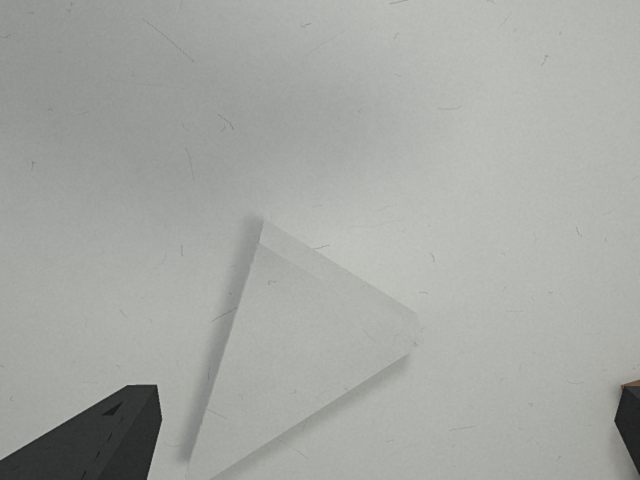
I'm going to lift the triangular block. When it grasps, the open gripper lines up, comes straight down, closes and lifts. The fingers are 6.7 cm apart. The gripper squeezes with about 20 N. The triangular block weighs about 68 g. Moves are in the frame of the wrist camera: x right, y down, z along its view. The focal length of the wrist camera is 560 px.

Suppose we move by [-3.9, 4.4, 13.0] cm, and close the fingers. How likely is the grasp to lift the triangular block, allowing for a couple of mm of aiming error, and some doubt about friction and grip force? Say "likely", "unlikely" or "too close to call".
too close to call
